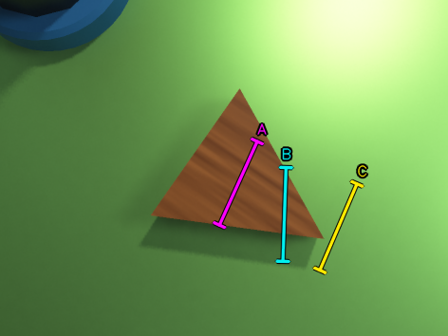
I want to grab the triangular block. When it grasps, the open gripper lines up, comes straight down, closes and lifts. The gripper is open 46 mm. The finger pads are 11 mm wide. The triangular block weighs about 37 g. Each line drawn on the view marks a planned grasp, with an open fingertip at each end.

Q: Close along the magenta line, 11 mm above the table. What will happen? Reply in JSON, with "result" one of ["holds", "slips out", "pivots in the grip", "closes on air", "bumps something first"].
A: {"result": "bumps something first"}
